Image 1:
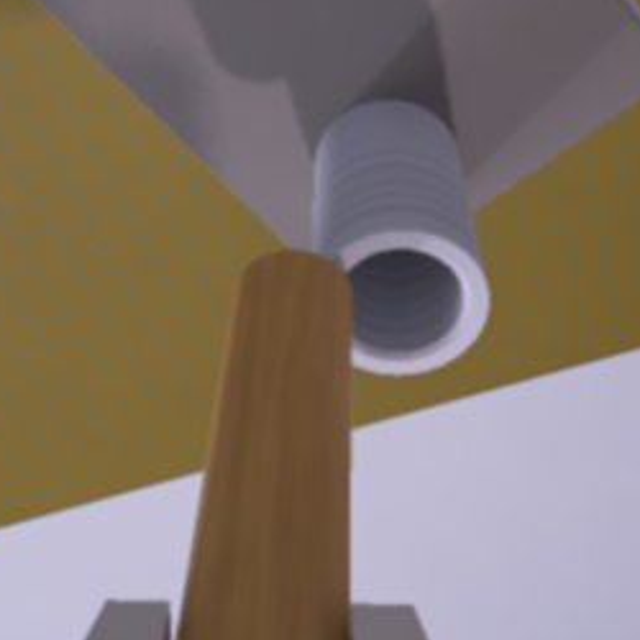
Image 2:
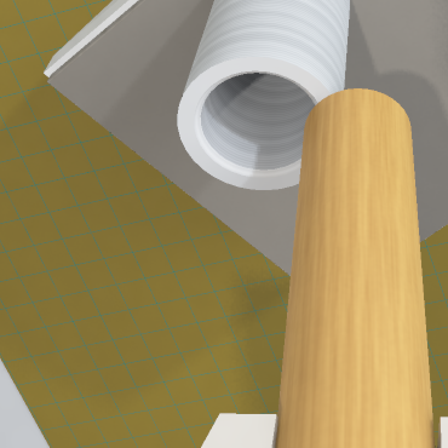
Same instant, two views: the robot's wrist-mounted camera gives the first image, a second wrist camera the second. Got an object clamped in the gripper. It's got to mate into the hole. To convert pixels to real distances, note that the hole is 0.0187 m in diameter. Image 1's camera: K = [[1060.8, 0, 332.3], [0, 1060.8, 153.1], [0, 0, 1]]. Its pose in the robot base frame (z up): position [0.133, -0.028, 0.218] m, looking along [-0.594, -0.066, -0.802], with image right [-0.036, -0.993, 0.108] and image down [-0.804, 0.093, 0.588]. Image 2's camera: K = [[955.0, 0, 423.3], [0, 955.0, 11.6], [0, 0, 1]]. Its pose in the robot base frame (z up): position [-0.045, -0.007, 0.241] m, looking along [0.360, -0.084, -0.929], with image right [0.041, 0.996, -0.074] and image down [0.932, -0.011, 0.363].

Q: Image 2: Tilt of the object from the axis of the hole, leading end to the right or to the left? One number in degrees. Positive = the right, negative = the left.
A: -1
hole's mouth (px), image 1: [400, 305]
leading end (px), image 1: [293, 298]
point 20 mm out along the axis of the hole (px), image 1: [408, 400]
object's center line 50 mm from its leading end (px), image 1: [267, 594]
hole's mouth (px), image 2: [259, 126]
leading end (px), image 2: [357, 133]
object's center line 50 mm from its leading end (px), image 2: [355, 396]
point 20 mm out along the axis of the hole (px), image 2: [243, 210]
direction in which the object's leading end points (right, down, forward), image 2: [-0.06, -0.48, 0.88]
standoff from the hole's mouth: 0.3 mm
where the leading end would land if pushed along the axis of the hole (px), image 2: [357, 132]
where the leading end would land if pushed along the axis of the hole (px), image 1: [293, 297]
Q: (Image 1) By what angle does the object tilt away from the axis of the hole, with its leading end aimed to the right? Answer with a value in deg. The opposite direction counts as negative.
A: 1
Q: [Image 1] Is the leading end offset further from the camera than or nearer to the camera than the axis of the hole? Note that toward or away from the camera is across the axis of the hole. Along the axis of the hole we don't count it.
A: nearer
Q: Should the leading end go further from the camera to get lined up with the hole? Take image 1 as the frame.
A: yes
